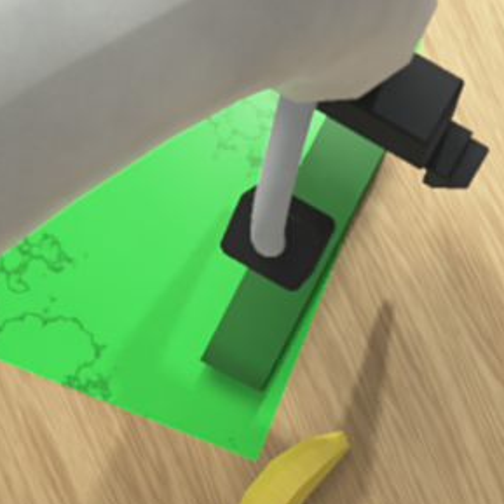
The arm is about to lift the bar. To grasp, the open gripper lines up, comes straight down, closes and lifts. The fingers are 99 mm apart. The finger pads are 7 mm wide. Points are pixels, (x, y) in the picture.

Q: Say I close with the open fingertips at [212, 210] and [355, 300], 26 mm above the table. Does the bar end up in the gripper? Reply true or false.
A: false
